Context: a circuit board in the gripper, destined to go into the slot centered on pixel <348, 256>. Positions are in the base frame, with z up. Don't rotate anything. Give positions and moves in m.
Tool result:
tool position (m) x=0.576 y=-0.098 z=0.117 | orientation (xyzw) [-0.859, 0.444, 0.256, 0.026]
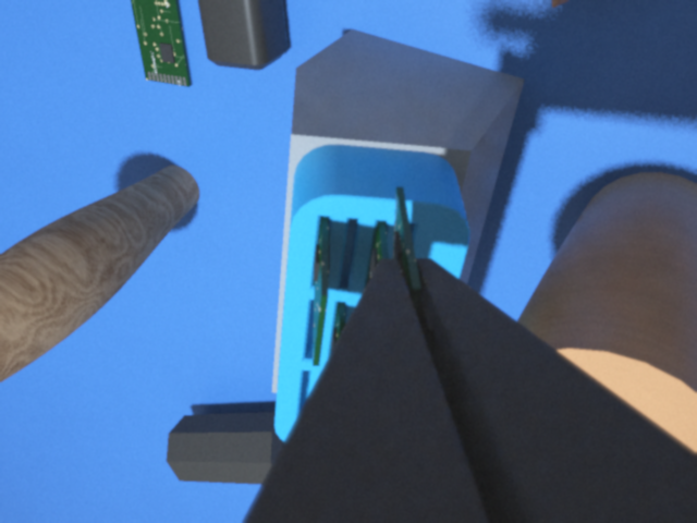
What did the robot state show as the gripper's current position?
x=0.576 y=-0.098 z=0.117
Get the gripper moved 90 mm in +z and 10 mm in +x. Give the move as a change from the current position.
x=0.010 y=0.000 z=0.090
